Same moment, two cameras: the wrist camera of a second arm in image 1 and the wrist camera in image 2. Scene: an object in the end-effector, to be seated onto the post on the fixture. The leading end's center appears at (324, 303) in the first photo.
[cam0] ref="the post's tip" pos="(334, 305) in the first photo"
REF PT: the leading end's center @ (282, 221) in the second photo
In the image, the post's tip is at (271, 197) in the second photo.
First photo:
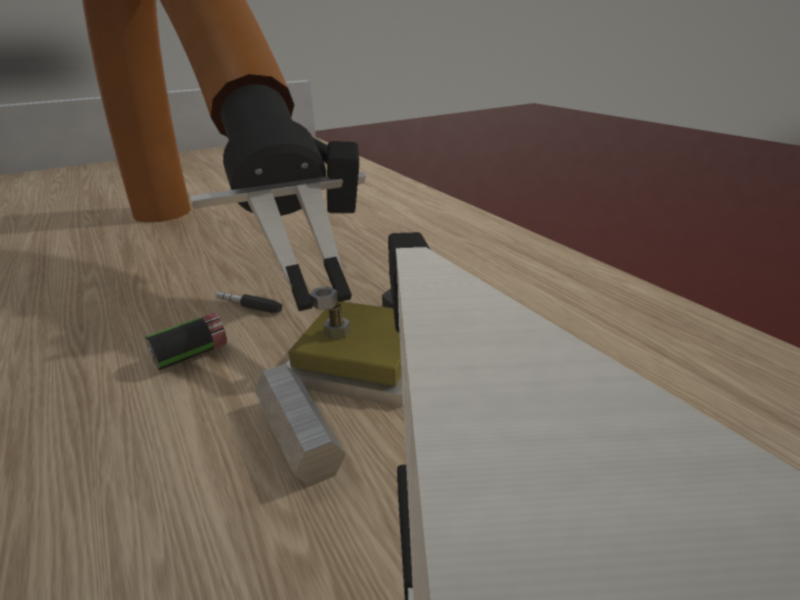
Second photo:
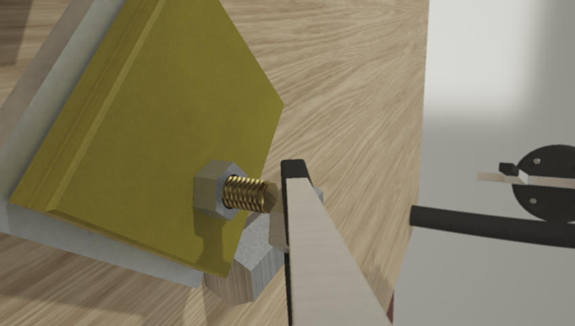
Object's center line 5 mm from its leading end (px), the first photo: (323, 297)
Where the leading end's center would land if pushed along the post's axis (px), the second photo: (272, 219)
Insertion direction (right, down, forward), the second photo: [-0.89, -0.10, 0.44]
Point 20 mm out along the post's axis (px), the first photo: (332, 279)
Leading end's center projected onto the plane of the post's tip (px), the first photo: (325, 308)
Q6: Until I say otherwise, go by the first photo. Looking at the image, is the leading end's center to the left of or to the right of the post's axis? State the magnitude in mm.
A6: Left, 6.6 mm
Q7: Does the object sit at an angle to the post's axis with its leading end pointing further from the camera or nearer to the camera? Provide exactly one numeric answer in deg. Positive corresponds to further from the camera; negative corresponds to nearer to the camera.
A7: 0
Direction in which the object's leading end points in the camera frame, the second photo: [-0.89, -0.10, 0.44]
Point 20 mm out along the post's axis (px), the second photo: (336, 208)
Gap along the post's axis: 3.3 mm
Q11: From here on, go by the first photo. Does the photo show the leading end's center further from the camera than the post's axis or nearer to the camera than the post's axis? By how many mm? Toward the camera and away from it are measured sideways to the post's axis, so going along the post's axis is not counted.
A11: Nearer, 1.8 mm
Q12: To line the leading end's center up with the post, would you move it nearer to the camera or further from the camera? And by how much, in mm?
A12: Further, 1.8 mm
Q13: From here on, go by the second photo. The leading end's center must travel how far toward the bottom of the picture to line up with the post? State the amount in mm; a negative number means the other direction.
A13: -6.2
